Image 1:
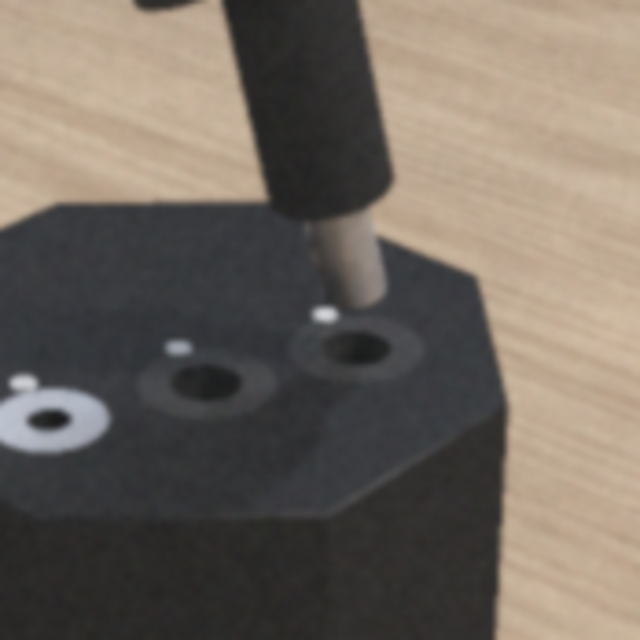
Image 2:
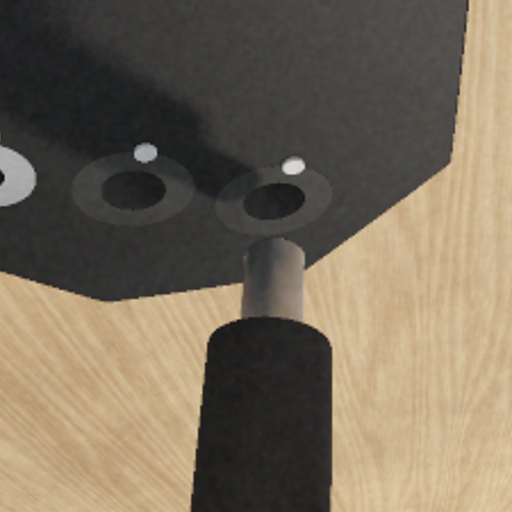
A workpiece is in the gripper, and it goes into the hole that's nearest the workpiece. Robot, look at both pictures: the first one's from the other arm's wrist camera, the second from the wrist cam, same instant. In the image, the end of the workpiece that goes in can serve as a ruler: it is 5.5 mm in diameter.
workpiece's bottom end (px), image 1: [355, 299]
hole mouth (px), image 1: [355, 348]
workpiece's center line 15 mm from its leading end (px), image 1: [321, 144]
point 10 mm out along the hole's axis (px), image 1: [358, 244]
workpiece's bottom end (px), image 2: [275, 249]
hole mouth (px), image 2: [273, 201]
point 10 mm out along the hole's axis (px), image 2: [290, 290]
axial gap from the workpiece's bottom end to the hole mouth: 5.2 mm
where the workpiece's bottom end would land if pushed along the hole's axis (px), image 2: [267, 205]
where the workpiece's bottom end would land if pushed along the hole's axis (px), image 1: [354, 353]

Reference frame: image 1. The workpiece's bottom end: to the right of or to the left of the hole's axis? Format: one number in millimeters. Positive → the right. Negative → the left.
-0.1

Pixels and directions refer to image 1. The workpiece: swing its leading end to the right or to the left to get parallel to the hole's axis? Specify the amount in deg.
left, 11°

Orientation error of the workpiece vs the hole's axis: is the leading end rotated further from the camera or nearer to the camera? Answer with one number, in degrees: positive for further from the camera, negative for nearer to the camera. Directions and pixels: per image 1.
4

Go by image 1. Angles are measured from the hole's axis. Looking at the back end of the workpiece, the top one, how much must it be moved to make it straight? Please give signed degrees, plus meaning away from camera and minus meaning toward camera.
+4°

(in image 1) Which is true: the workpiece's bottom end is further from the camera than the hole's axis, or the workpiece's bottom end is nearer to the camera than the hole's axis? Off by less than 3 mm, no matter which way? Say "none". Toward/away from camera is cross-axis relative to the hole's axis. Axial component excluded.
none
